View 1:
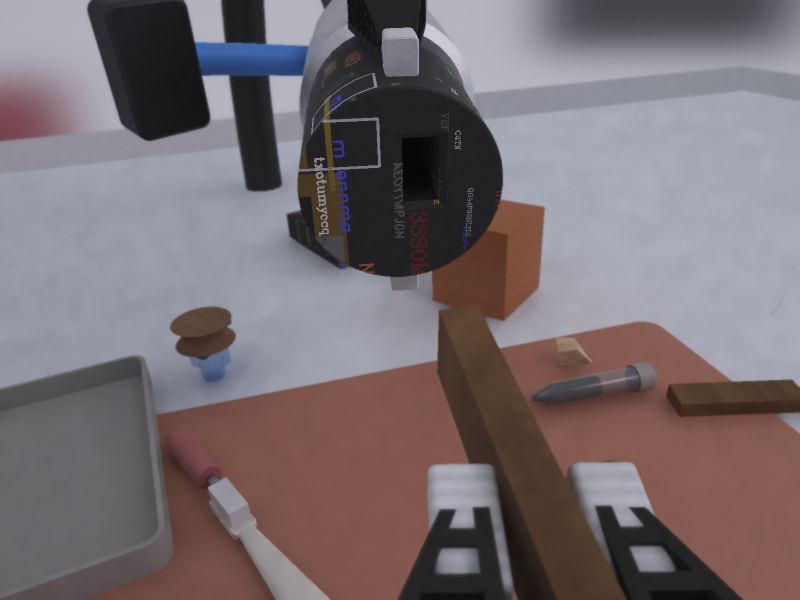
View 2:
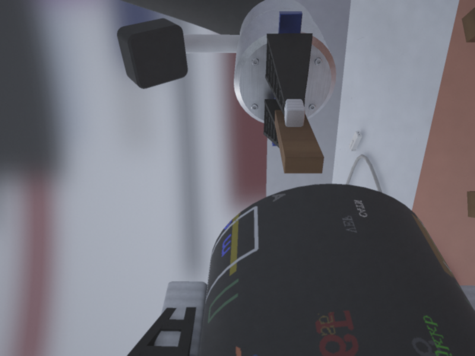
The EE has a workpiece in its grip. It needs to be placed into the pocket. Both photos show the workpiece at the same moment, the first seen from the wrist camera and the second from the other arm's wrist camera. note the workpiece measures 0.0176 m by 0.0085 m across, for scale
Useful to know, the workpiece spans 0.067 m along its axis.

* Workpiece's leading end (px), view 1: [456, 338]
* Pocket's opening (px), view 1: [421, 172]
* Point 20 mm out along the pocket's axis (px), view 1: [430, 202]
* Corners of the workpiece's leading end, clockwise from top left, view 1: [438, 309], [477, 304], [472, 366], [436, 371]
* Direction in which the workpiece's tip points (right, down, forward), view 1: [-0.18, -0.57, 0.80]
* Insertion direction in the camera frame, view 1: [-0.09, -0.58, 0.81]
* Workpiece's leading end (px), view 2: [303, 165]
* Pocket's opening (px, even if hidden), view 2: [295, 281]
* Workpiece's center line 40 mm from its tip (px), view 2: [293, 132]
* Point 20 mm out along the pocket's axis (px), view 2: [289, 235]
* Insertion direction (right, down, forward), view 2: [-0.03, 0.57, -0.82]
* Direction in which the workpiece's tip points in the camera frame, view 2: [-0.03, 0.49, -0.87]
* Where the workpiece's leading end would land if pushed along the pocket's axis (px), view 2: [331, 282]
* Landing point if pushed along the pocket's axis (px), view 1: [421, 205]

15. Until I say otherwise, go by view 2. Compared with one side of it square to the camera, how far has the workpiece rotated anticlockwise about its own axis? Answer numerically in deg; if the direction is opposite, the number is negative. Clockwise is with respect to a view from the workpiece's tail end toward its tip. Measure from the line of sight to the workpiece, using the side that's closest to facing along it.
+19.3

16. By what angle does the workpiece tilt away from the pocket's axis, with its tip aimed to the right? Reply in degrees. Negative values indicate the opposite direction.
+1.5

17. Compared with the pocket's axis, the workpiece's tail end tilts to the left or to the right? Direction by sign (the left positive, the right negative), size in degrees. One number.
+1.5

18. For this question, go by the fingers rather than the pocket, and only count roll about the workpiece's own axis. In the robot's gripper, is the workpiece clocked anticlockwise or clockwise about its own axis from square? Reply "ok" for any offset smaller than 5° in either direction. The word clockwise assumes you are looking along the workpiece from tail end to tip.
ok

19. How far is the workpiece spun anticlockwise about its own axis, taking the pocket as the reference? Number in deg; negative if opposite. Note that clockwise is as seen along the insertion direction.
0.0

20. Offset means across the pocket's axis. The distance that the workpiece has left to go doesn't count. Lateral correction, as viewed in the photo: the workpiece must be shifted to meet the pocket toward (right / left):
Left

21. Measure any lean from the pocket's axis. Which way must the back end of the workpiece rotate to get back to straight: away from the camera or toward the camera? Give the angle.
Toward the camera, 5.5°

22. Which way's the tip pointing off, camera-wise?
Toward the camera.

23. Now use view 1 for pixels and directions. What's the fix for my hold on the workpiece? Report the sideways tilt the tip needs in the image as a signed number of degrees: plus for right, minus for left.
5.5°

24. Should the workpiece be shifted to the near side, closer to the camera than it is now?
Yes

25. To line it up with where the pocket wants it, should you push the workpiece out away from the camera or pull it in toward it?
Pull in
